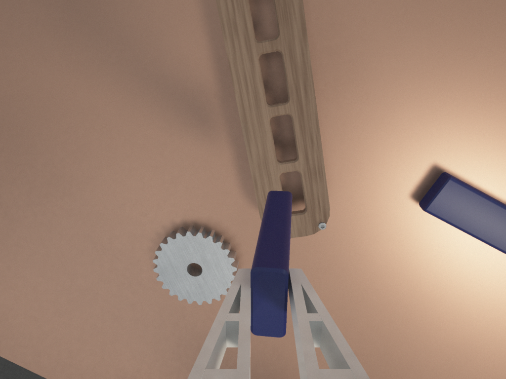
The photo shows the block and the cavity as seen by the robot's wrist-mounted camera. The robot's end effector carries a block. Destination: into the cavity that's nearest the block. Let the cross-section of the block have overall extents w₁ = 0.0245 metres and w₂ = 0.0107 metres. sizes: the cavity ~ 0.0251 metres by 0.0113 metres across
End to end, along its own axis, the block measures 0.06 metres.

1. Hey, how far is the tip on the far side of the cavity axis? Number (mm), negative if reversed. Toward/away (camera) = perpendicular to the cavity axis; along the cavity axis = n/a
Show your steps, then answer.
Tip at (279, 215), cavity at (292, 193)
Gap along the axis ≈ 40.6 mm
Pushed straight in, it lands at (281, 184)
Its miss has a component of 9.0 px to the near side
Scale that way ≈ 1.7 px/mm
Offset = 9.0 / 1.7 = 5.3 mm
So: -5.3
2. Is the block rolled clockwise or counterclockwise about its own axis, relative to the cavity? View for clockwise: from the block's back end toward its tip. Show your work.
Across its tip, its midline runs from (269, 215) to (289, 216)
Matched to the cavity, that would run from (269, 217) to (289, 214)
So it's rolled about 11° clockwise
So: clockwise
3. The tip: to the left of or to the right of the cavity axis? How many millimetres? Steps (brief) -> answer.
Tip at (279, 215), cavity at (292, 193)
Gap along the axis ≈ 40.6 mm
Pushed straight in, it lands at (281, 184)
Its miss has a component of 11.8 px left
Scale that way ≈ 1.83 px/mm
Offset = 11.8 / 1.83 = 6.4 mm
So: 6.4 mm left
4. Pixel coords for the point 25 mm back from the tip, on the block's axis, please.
(275, 244)
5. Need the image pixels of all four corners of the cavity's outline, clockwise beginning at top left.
(278, 174), (299, 170), (306, 212), (286, 215)
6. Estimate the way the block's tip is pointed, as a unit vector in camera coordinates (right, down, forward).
[0.12, -0.36, 0.93]
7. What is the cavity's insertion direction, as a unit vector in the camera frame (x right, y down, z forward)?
[0.09, -0.36, 0.93]
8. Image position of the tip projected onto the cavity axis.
(293, 227)
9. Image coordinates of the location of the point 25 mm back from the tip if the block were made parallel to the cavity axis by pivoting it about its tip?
(277, 243)
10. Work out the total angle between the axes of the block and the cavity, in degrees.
1
